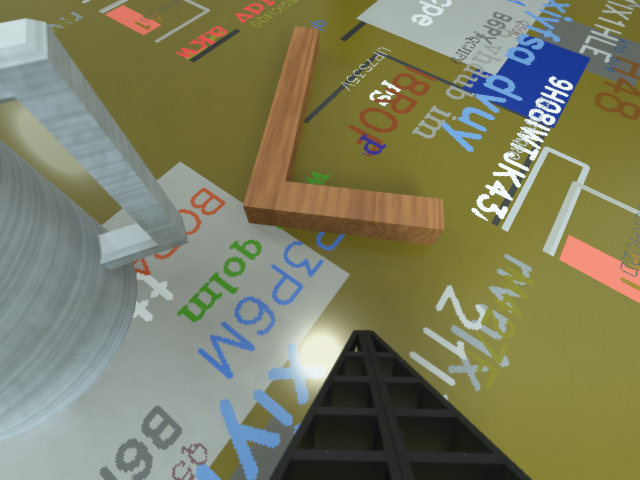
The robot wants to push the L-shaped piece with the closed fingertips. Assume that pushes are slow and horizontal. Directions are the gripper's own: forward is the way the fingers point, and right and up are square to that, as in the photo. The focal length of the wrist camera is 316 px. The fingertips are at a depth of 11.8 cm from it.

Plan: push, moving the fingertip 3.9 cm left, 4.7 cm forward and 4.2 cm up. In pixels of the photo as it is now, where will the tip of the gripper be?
(272, 194)

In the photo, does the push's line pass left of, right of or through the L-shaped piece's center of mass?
Left of it

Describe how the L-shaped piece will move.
It slides, and turns clockwise by about 10° (seen from above).
